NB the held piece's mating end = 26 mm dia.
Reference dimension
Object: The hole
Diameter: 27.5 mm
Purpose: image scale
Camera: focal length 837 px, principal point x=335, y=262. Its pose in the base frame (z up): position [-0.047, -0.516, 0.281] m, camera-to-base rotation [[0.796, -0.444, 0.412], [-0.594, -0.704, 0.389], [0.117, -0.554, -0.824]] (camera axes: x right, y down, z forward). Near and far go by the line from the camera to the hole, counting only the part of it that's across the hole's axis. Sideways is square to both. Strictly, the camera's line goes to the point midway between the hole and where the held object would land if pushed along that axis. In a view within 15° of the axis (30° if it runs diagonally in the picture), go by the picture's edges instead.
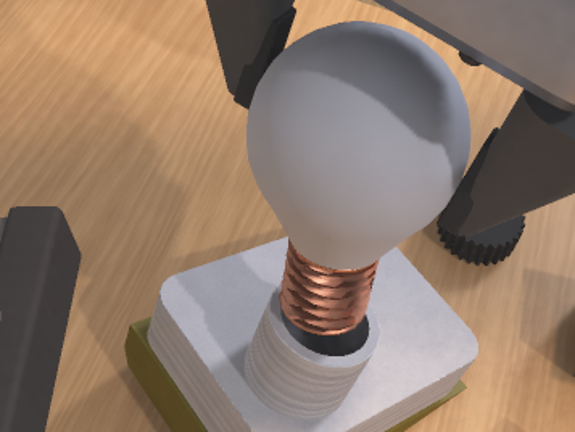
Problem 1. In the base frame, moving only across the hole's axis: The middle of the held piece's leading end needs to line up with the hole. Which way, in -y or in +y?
-y
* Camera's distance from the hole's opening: 24.6 cm
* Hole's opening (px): x=325, y=318

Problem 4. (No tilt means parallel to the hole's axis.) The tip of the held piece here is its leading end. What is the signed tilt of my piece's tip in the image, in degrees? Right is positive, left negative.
11°

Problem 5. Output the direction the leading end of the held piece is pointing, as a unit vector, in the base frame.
[-0.19, -0.17, -0.97]
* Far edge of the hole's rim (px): x=340, y=289

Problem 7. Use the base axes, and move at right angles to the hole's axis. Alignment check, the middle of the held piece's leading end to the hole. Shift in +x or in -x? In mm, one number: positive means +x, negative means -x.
1.1
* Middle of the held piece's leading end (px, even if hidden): x=322, y=305

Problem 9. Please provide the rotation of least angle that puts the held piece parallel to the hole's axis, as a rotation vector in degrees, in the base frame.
[9, 5, -3]
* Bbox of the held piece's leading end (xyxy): [282, 277, 362, 334]
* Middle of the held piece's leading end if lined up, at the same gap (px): x=329, y=309
